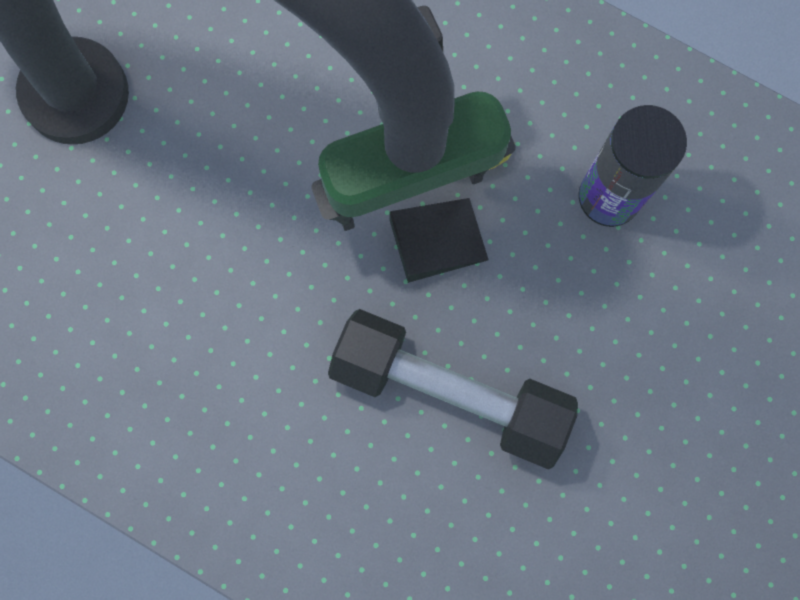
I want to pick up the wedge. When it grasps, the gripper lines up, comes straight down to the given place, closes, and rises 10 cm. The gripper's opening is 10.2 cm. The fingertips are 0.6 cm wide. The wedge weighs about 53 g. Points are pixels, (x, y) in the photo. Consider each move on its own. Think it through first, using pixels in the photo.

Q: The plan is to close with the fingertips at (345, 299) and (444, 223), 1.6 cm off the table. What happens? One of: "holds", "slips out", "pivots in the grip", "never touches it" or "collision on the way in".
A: Way in: clear.
The fingers overlap it by 1.1 cm from their tips.
They meet a corner or a slope.
That's too steep for friction to hold.
Answer: slips out

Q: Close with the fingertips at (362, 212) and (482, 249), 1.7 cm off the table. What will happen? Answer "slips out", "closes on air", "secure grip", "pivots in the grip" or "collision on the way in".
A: Way in: clear.
The fingers overlap it by 1.0 cm from their tips.
They meet a corner or a slope.
That's too steep for friction to hold.
Answer: slips out
